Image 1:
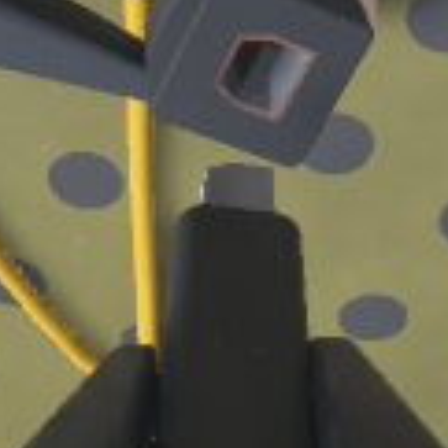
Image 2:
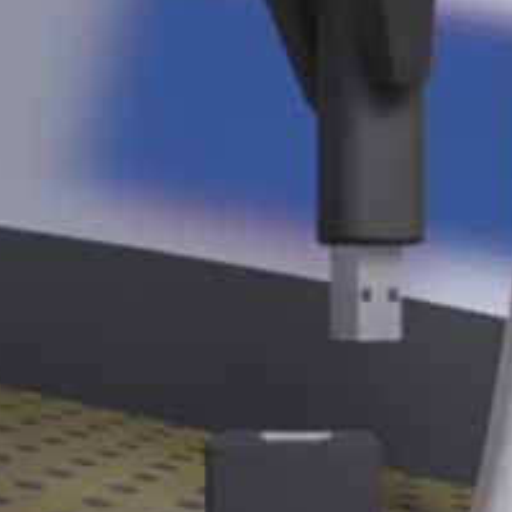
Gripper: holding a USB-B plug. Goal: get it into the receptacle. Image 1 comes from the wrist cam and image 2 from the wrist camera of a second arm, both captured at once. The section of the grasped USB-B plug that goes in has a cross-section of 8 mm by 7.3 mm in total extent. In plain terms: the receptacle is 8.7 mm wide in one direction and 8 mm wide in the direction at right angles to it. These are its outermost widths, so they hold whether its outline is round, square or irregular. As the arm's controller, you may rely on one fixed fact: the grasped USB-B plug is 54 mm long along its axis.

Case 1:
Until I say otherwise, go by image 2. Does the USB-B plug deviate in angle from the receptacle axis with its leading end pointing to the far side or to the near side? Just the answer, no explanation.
Far side
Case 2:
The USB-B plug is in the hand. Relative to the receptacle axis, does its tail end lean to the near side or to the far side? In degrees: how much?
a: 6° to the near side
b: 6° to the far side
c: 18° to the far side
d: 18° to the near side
a
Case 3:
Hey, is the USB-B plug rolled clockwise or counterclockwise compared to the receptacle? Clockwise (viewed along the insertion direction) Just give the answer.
Counterclockwise
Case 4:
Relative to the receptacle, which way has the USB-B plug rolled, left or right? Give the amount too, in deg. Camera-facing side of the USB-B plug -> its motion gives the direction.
18° right
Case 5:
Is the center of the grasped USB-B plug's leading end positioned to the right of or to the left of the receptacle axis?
Right
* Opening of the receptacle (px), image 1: (261, 73)
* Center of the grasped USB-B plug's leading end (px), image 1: (234, 193)
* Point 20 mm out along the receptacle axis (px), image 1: (282, 164)
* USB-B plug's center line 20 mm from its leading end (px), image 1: (234, 298)
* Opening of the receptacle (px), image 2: (295, 436)
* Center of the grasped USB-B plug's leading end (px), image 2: (368, 339)
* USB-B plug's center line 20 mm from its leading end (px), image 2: (369, 181)
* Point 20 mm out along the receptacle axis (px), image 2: (295, 278)
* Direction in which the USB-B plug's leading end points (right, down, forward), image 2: [0.00, 0.99, 0.17]
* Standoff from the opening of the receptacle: 12.2 mm
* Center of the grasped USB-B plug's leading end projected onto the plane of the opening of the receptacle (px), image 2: (368, 436)
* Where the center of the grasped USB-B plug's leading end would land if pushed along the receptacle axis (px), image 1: (225, 137)
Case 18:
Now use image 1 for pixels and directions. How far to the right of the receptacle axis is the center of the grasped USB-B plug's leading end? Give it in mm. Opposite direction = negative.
-5.6
